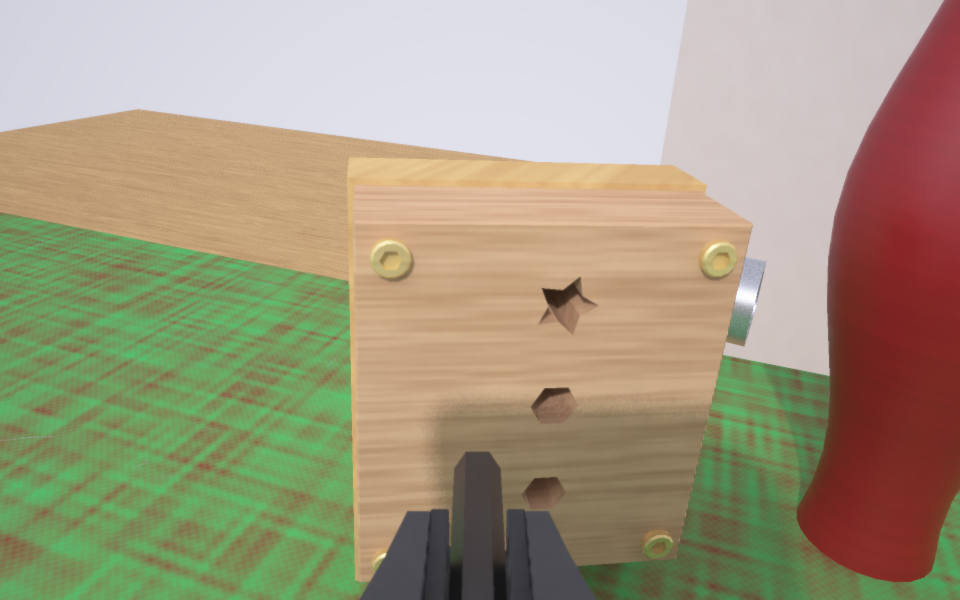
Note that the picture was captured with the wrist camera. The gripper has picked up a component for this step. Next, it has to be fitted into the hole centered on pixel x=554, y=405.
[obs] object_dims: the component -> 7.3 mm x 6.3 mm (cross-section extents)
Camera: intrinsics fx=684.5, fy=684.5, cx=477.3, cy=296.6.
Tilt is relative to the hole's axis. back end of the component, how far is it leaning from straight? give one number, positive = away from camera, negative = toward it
-5°
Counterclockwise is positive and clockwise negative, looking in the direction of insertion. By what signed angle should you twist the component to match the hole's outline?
-3°
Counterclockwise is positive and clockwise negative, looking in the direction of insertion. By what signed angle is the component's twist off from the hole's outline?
+3°
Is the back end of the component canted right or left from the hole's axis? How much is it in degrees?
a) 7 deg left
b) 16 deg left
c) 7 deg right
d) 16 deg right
a
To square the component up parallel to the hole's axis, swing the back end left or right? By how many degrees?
right, 7 deg
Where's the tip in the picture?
[477, 467]
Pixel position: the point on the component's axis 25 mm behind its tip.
[477, 590]
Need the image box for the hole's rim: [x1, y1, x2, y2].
[531, 387, 576, 424]
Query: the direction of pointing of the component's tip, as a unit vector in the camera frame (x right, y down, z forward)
[0.00, -0.37, 0.93]
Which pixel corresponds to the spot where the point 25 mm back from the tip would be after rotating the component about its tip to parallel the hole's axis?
[507, 595]
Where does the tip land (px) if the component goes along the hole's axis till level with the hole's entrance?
[467, 426]
